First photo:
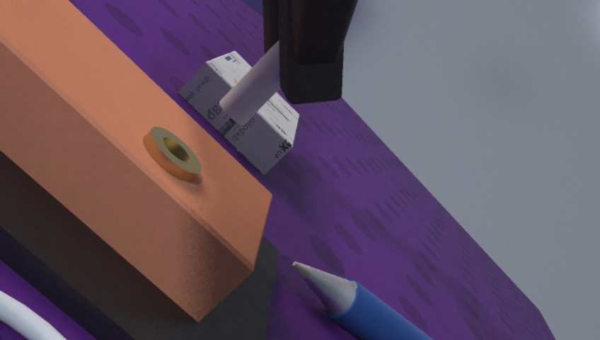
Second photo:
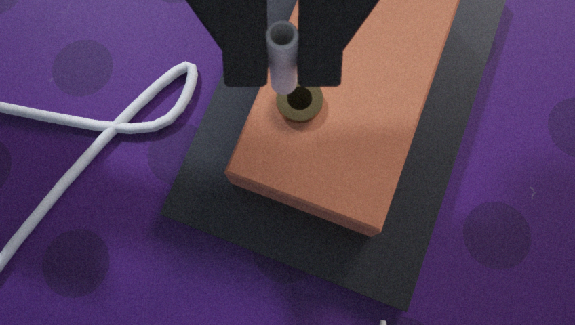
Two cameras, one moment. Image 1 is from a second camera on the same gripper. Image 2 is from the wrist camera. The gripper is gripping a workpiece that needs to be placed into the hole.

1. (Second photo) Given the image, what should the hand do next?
Shift the workpiece 4 mm right and 1 mm away from the camera. Then slide it straight in.
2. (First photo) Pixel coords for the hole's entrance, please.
(176, 149)
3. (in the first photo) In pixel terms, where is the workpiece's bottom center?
(231, 113)
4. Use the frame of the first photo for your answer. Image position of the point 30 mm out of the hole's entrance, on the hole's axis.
(281, 41)
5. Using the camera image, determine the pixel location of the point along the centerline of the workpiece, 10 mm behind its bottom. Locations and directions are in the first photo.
(268, 75)
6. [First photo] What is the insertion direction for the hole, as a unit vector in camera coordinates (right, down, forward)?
[-0.71, 0.67, 0.21]
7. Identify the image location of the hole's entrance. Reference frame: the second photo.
(299, 98)
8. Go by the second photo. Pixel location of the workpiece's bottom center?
(283, 82)
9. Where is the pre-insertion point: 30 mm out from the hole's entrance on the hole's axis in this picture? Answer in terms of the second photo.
(302, 47)
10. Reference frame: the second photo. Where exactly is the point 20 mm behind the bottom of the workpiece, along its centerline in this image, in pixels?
(282, 44)
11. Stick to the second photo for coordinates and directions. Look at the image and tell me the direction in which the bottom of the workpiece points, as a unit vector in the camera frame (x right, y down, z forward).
[0.02, 0.23, 0.97]
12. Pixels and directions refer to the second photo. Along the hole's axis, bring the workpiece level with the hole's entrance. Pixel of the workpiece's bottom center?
(284, 102)
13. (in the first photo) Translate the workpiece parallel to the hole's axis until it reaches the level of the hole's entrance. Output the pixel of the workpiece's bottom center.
(182, 163)
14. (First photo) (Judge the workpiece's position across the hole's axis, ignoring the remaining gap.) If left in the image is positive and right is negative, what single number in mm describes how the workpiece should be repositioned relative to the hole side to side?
+3 mm
